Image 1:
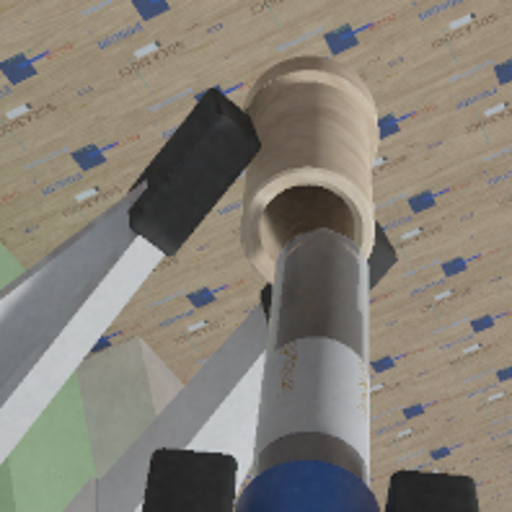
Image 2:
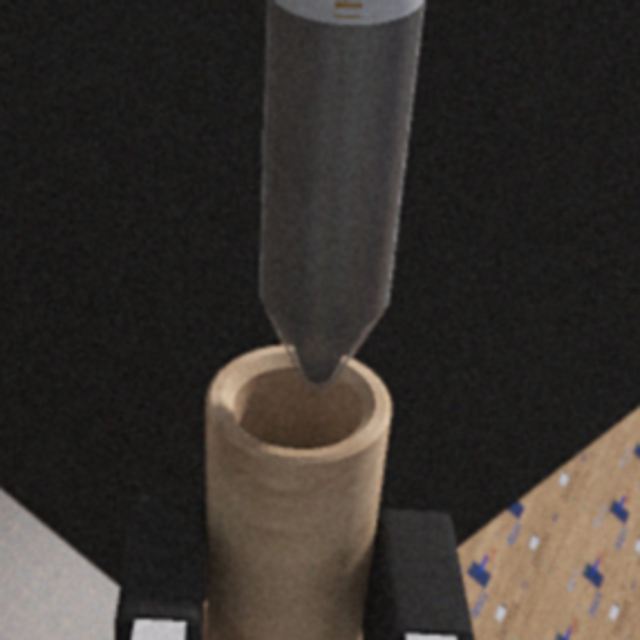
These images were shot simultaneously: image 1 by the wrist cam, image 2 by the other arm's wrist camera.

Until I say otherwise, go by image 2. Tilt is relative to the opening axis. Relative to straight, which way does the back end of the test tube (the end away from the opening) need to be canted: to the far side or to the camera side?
Far side
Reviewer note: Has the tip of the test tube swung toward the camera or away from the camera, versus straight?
The tip has swung 2° away from the camera.
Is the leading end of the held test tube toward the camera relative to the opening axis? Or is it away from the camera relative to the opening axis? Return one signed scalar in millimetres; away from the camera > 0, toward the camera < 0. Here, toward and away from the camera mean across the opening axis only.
1.3
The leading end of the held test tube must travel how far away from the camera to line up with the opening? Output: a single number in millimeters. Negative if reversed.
-1.3
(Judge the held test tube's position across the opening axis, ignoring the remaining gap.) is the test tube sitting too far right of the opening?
yes
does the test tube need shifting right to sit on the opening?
no
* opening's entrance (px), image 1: [307, 233]
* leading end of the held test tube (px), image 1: [323, 237]
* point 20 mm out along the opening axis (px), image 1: [305, 308]
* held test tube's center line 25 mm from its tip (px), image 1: [318, 339]
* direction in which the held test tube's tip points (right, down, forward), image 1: [0.04, -0.57, 0.82]
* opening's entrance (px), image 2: [298, 398]
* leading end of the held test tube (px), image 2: [317, 382]
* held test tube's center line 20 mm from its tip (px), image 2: [332, 178]
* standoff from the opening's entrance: 0.9 mm
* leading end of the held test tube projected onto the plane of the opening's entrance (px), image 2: [316, 390]
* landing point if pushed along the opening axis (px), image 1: [323, 234]
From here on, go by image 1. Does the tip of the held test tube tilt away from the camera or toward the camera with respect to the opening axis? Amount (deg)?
toward, 1°
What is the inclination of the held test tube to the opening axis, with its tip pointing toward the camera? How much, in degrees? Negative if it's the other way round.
1
